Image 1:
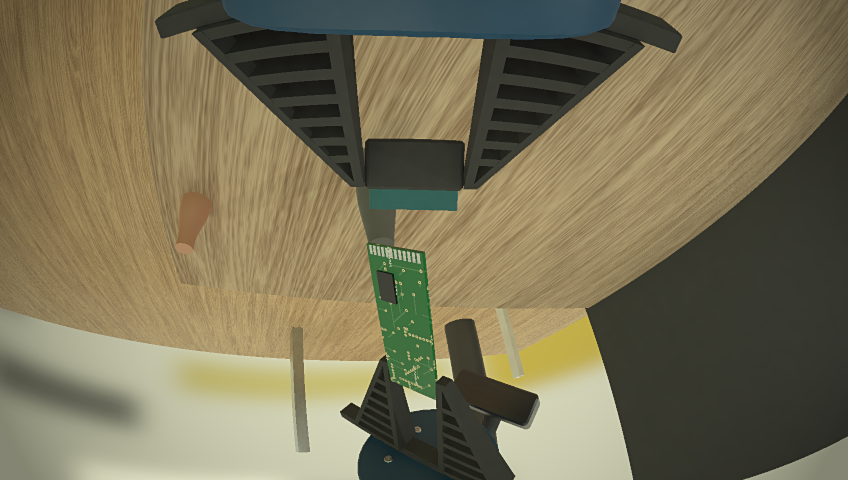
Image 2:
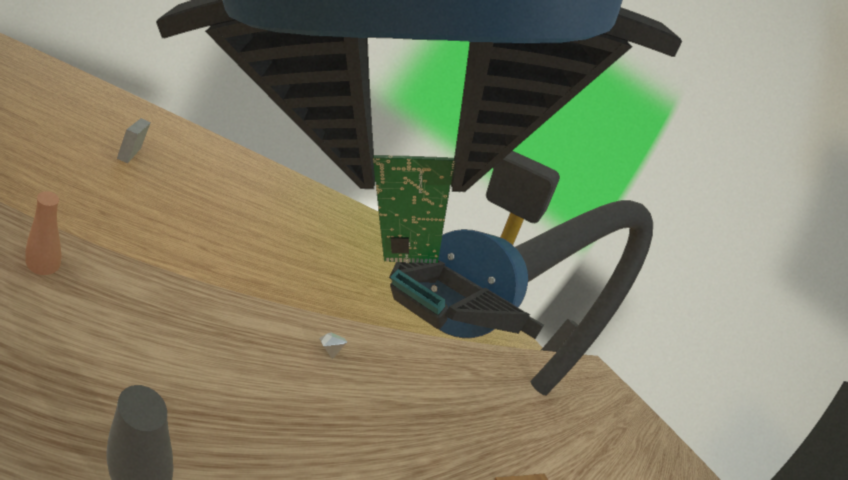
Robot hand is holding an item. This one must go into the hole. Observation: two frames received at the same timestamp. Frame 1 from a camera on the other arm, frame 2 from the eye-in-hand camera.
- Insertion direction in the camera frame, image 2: [0.05, 0.60, 0.80]
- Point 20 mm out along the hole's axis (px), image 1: (412, 261)
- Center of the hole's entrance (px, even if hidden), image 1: (413, 207)
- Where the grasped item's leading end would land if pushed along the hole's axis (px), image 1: (393, 210)
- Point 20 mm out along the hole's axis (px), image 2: (414, 266)
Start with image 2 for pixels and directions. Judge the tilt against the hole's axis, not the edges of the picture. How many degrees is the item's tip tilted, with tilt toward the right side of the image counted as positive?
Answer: -5°
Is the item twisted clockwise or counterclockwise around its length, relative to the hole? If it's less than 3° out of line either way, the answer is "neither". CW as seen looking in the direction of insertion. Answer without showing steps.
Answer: Counterclockwise
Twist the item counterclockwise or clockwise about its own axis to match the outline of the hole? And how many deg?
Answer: Clockwise, 37°
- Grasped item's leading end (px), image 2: (410, 261)
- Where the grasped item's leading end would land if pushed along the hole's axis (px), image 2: (412, 275)
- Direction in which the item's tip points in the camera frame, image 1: [-0.09, -0.94, -0.32]
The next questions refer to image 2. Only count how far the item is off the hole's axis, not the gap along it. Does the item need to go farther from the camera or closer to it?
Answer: Closer to the camera, by 8.0 mm.
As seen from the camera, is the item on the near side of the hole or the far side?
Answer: far
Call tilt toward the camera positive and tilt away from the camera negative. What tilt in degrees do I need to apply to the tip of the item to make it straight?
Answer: +5°
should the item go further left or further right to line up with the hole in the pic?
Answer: further right
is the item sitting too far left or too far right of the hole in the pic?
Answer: too far left
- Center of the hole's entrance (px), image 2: (417, 288)
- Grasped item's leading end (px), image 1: (393, 247)
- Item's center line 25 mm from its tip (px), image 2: (411, 231)
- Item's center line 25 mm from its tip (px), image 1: (402, 309)
